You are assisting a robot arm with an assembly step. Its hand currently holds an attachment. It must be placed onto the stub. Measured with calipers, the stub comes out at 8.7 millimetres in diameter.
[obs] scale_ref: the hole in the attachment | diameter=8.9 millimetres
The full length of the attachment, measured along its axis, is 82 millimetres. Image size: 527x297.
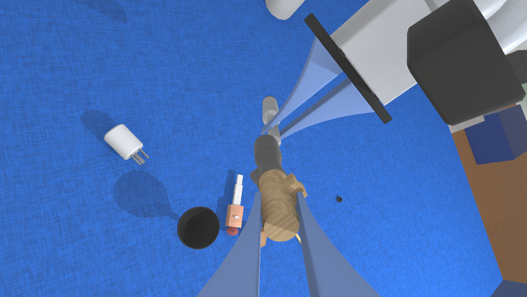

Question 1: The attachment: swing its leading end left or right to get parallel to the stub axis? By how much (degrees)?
3 deg right
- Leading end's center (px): (266, 146)
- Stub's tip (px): (274, 143)
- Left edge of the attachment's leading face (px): (253, 147)
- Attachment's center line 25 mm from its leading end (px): (269, 162)
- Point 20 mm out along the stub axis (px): (276, 155)
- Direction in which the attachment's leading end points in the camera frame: [-0.06, -0.37, 0.93]
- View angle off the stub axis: 21 deg
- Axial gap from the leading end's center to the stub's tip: 2 mm
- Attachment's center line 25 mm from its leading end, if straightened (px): (266, 161)
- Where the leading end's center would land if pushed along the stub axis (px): (266, 144)
